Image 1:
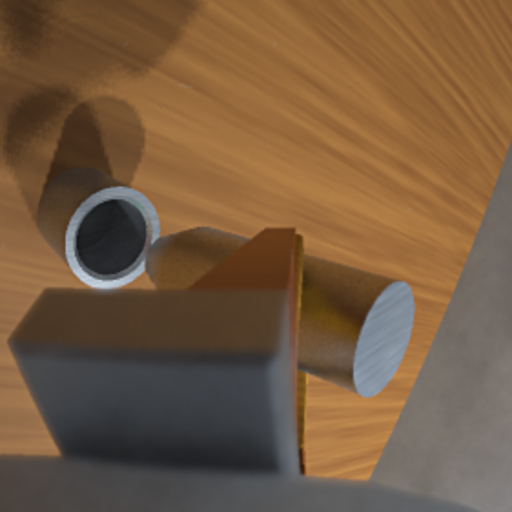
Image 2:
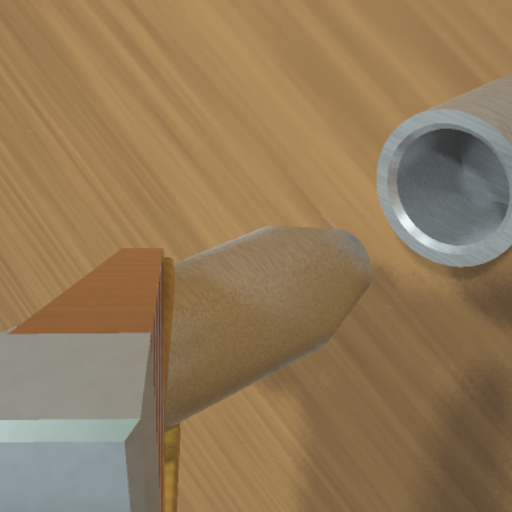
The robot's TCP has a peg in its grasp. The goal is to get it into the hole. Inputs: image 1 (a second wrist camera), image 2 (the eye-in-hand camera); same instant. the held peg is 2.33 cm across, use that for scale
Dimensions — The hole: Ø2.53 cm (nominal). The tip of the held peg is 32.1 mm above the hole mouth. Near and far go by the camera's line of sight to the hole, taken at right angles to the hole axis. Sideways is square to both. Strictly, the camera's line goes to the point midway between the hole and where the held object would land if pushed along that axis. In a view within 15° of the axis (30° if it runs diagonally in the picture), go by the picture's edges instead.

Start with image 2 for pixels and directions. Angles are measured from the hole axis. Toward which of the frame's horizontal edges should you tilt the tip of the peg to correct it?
Toward the top edge
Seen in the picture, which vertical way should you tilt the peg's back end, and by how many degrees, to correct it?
Down, 5°
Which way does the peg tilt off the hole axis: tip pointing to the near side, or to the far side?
Near side
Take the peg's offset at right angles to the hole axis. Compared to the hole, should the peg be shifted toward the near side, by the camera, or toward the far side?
Toward the near side, 4 mm.
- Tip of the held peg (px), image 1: [163, 259]
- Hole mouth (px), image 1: [114, 239]
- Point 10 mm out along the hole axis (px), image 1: [127, 249]
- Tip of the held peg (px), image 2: [346, 261]
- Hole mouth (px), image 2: [446, 190]
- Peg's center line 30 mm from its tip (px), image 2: [214, 323]
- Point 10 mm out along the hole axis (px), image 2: [420, 205]
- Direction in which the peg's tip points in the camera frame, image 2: [0.82, -0.35, 0.46]
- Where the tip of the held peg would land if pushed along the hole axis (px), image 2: [437, 207]
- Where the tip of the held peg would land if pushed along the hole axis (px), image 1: [115, 225]
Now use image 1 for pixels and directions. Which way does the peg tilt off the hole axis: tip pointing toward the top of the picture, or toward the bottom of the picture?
Down
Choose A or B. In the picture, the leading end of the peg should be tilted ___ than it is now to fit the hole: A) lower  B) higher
B
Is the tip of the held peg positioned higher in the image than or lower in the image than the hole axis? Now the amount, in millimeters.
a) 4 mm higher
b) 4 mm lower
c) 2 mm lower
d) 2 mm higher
a
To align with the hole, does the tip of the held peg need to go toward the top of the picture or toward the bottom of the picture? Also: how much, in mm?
Down, 4 mm
